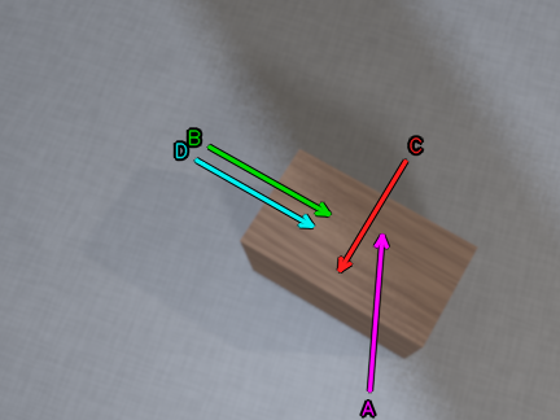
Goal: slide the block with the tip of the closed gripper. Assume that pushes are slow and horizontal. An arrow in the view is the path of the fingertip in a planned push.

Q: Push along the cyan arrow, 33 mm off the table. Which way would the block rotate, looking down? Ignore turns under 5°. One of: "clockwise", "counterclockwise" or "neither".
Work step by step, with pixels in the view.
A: The push goes from (196, 160) to (311, 225).
In the view, it goes mostly right.
The center of mass is at (354, 259). Projected to the push's height, it's at (356, 252).
The push's line passes through the center of mass.
Pushing right, through the center of mass, slides it with almost no turn.
Answer: neither
